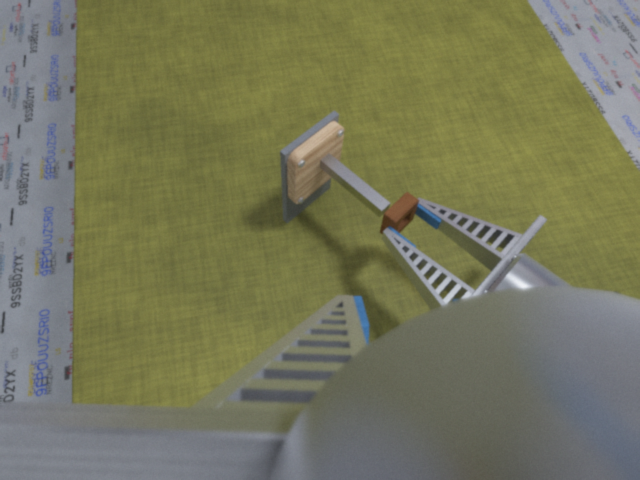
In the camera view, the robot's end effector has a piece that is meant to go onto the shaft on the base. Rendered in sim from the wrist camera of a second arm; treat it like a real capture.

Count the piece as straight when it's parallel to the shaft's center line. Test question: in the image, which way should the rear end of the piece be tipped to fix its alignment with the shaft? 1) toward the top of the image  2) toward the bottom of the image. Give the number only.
2

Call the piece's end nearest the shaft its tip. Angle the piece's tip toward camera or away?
toward

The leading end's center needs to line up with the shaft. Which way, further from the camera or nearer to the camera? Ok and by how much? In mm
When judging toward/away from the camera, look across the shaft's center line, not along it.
Can't tell exactly from this view: somewhere between 9.0 mm nearer and 4.0 mm further. A closer look or another angle would help.

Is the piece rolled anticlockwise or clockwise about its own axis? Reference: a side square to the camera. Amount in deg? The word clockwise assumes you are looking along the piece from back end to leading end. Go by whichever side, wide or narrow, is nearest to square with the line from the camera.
Clockwise, 31°
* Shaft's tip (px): (385, 210)
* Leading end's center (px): (393, 212)
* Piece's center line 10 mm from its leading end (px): (403, 220)
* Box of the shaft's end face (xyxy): [379, 203, 390, 217]
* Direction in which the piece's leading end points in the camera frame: [-0.72, -0.60, 0.34]

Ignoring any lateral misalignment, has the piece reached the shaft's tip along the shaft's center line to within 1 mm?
No
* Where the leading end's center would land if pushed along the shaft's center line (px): (387, 207)
